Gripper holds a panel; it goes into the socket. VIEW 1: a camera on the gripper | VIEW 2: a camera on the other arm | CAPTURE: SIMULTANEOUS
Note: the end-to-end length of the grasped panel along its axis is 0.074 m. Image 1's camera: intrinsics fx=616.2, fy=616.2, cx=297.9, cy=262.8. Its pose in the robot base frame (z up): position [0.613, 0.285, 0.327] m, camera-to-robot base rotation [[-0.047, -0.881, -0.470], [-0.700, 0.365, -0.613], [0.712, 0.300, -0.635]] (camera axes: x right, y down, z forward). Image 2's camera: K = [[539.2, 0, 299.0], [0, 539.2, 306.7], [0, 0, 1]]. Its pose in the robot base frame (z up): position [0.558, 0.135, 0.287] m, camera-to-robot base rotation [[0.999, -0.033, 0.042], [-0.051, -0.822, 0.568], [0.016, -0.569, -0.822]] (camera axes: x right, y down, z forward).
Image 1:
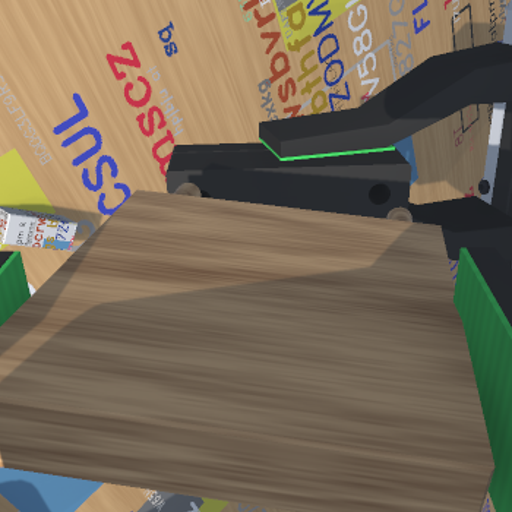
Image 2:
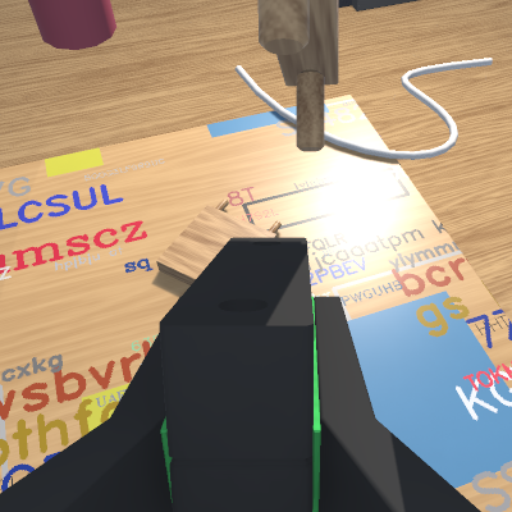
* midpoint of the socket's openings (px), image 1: (290, 197)
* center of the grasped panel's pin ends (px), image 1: (293, 205)
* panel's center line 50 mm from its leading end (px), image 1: (249, 338)
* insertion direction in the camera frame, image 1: [-0.10, -0.45, 0.89]
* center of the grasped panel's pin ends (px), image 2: (301, 113)
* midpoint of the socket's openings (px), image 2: (258, 265)
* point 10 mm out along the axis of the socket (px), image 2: (256, 198)
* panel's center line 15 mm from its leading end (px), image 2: (300, 4)
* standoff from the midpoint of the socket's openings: 21.8 mm
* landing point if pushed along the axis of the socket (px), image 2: (301, 264)
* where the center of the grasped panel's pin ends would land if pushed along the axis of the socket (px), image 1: (285, 172)
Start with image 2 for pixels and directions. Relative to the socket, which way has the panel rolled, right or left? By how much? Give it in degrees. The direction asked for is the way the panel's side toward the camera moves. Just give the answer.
left, 5°
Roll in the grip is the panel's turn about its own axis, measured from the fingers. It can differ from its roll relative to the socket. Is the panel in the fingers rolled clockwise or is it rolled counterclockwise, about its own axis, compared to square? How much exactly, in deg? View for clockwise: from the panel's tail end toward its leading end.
clockwise, 5°
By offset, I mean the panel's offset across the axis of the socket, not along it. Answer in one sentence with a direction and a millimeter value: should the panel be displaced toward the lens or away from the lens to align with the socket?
It should be displaced 1.1 mm toward the lens.
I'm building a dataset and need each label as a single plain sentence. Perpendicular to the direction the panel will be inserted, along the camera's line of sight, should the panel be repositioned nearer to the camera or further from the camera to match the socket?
It should be repositioned nearer to the camera.
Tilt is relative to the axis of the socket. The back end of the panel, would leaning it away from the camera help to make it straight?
No
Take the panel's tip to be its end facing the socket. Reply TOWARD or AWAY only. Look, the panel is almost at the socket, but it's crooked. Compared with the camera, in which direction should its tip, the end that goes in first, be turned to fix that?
AWAY
